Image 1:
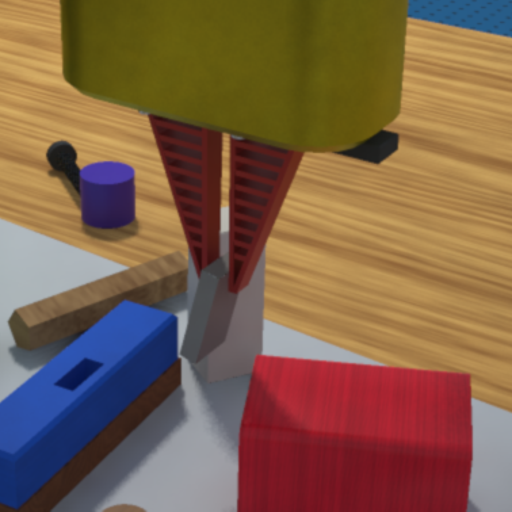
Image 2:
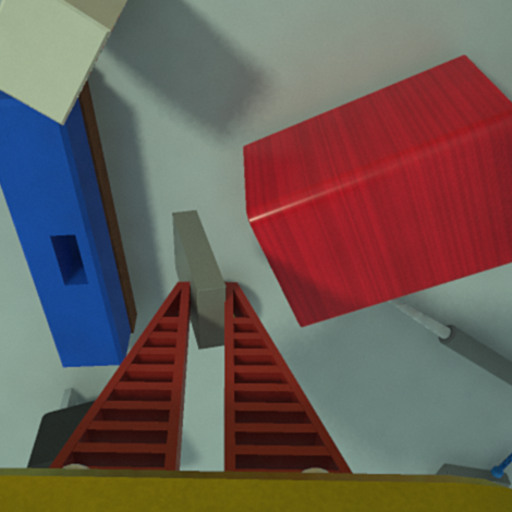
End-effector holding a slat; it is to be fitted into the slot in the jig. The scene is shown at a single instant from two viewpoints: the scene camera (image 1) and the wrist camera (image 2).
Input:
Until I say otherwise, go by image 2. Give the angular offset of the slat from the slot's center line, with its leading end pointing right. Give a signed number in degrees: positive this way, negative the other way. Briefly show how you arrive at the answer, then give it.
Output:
Leading end at [185, 239]
30 mm back along its center line: [206, 303]
If it were straight, that would be at [178, 307]
The difference has a component of 25.5 px right
At about 3.98 px/mm, that's 25.5 / 3.98 = 6.4 mm
Its back end leans asin(6.4 / 30) = 12° that way, so its leading end points left
Answer: -12
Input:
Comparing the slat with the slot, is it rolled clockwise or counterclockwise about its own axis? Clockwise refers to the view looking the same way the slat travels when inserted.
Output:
Clockwise
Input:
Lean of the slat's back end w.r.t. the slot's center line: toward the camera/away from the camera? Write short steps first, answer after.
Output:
Leading end at [185, 239]
30 mm back along its center line: [206, 303]
If it were straight, that would be at [178, 307]
The difference has a component of 8.0 px toward the camera
At about 3.09 px/mm, that's 8.0 / 3.09 = 2.6 mm
Its back end leans asin(2.6 / 30) = 5° that way, so its leading end points away from the camera
Answer: Toward
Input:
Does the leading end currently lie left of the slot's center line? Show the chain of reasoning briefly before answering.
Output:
Leading end at [185, 239], slot at [69, 260]
Gap along the axis ≈ 14.8 mm
Pushed straight in, it lands at [188, 212]
Its miss has a component of 104.0 px right
Scale that way ≈ 3.17 px/mm
Offset = 104.0 / 3.17 = 32.8 mm
Answer: No
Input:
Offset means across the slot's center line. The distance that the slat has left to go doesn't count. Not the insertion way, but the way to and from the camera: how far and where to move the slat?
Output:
29.2 mm farther from the camera
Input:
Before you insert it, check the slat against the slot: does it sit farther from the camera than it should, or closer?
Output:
Closer
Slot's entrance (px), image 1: [79, 374]
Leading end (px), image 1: [202, 348]
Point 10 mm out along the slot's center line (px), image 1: [78, 350]
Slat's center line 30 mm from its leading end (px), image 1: [221, 279]
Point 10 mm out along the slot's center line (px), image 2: [63, 279]
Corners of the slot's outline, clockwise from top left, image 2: [49, 235], [75, 234], [88, 284], [64, 285]
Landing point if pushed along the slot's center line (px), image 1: [201, 384]
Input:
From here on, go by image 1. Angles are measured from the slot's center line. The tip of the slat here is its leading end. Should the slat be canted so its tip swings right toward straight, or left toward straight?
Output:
Right
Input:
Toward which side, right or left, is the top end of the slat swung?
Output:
right
